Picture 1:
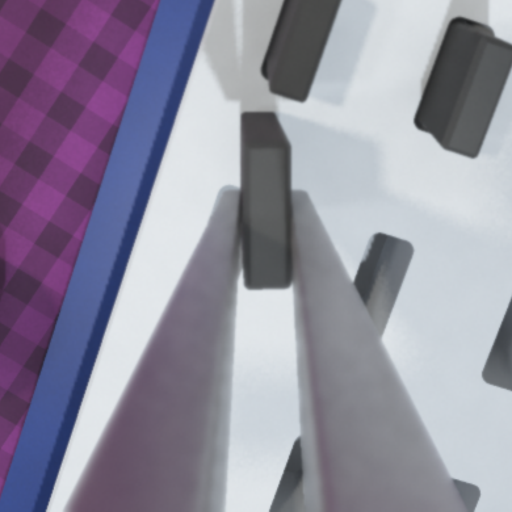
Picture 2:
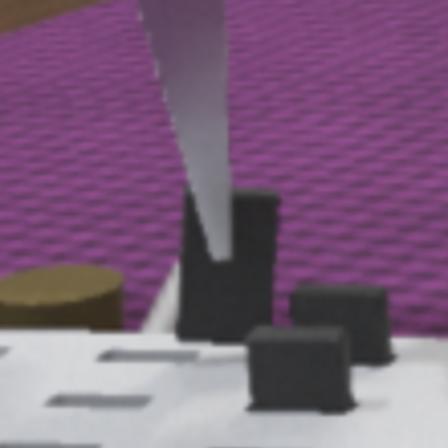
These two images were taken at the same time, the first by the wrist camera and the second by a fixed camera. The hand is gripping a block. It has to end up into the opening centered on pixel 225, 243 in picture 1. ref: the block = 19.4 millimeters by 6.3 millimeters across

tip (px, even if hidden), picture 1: (258, 166)
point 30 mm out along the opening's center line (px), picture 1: (217, 339)
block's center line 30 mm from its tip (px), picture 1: (266, 212)
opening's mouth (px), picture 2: (147, 356)
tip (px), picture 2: (222, 342)
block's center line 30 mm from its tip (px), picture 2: (231, 200)
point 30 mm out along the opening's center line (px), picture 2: (134, 215)
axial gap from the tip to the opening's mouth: 3.5 mm
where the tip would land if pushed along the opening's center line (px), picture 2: (224, 358)
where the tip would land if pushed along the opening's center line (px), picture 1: (258, 159)

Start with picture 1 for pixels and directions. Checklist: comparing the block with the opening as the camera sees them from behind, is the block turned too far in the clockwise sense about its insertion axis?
No

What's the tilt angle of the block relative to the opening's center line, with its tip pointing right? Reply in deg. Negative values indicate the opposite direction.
-1

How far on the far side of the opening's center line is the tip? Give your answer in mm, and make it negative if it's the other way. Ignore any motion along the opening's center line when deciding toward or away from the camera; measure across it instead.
-16.0

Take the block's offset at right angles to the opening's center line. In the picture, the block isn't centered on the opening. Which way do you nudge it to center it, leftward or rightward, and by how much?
Leftward, 5.2 mm

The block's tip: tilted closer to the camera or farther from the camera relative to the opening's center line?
farther

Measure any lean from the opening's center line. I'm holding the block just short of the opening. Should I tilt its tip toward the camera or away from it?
Toward the camera.

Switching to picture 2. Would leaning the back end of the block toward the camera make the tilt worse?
Yes

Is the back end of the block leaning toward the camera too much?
Yes
